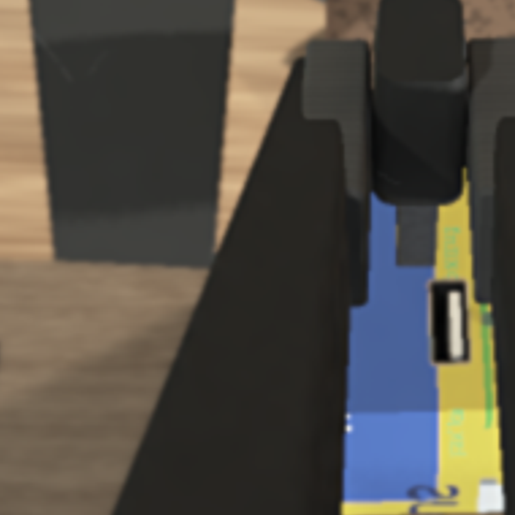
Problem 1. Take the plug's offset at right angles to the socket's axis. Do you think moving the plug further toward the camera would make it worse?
Yes
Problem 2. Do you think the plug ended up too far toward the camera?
Yes
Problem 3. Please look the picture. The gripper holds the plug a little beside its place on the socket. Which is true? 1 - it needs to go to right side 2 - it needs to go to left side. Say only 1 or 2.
1
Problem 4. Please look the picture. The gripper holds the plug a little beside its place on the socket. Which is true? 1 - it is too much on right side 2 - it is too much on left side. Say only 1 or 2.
2
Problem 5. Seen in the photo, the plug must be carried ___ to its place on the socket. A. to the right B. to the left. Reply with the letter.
A
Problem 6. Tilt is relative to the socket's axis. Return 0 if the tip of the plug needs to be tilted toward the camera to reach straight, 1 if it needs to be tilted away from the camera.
1
